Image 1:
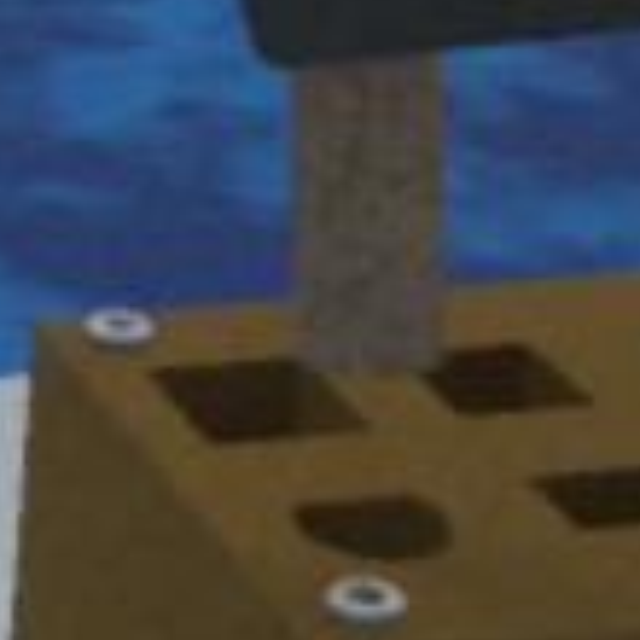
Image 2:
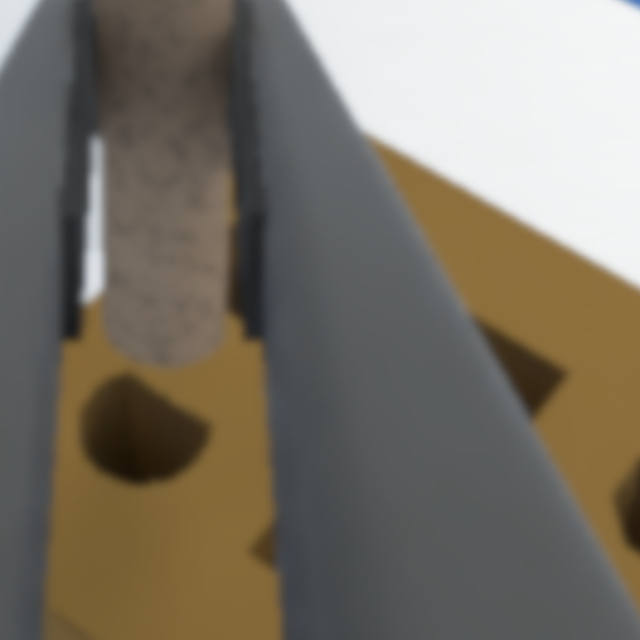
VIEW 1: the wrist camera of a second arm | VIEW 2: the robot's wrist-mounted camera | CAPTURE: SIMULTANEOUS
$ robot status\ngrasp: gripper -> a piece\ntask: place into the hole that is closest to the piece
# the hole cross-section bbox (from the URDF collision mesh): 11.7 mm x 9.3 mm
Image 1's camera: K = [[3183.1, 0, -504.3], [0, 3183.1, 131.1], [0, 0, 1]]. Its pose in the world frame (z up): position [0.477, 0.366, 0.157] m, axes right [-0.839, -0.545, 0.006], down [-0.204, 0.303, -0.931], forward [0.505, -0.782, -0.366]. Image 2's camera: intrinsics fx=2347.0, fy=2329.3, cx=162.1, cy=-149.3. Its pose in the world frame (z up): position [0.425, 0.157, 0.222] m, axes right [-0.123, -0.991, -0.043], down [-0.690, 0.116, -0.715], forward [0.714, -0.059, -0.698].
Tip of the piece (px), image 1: [369, 354]
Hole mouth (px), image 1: [372, 520]
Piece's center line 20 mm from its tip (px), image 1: [365, 94]
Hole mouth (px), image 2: [143, 424]
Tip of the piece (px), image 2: [166, 318]
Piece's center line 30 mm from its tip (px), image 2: [166, 50]
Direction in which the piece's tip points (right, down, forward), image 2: [0.00, 0.81, 0.58]
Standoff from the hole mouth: 11.9 mm
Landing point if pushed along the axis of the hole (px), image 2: [172, 396]
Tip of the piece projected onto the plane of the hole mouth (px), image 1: [353, 497]
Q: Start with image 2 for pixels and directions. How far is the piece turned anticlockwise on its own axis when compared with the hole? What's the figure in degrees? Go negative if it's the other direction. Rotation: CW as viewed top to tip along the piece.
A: -21
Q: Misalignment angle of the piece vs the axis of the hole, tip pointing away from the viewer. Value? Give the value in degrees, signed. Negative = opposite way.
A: -8
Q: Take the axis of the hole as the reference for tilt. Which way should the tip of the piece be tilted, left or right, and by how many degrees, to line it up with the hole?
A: Right, 3 degrees
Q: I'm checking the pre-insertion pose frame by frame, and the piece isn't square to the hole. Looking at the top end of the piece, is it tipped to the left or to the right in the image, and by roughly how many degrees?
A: To the right, about 3°
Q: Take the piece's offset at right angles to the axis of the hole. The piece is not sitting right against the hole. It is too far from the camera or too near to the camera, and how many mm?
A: Too far from the camera, by 2.6 mm.
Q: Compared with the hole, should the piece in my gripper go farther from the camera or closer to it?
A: It should go closer to the camera.
